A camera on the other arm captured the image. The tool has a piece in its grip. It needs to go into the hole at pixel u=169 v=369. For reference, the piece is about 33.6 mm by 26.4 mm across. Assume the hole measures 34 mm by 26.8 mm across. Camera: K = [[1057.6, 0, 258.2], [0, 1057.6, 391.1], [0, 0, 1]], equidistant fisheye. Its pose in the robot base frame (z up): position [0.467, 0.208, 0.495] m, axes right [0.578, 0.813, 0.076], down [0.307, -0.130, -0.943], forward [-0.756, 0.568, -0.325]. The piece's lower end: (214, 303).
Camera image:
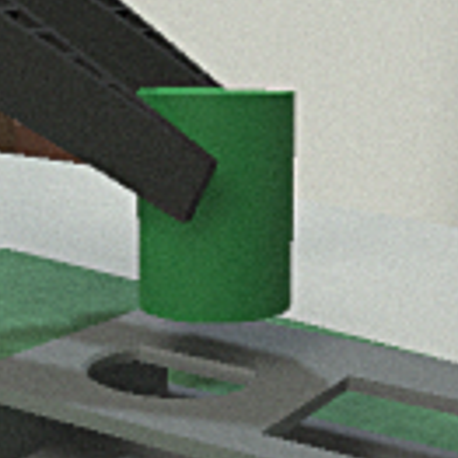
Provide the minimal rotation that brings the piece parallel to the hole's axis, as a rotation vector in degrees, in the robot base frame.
[-3, 2, 0]

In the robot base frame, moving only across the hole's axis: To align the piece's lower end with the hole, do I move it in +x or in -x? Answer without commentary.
+x

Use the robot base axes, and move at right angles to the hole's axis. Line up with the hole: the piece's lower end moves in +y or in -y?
-y

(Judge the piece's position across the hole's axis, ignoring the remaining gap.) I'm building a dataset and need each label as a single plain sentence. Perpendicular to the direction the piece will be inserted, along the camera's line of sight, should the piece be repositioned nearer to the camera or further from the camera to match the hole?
It should be repositioned nearer to the camera.

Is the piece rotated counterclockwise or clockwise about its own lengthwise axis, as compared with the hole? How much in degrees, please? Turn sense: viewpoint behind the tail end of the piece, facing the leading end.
clockwise, 5.6°

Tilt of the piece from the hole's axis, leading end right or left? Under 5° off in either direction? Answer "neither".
neither

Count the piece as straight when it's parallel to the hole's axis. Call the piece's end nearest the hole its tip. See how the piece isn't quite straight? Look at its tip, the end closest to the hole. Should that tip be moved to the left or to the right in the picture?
Left
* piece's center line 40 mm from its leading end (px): (215, 121)
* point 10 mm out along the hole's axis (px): (171, 322)
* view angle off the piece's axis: 75.6°
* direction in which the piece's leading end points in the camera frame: [-0.01, 0.94, 0.33]

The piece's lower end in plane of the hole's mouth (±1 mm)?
no
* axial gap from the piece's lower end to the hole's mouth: 10.2 mm
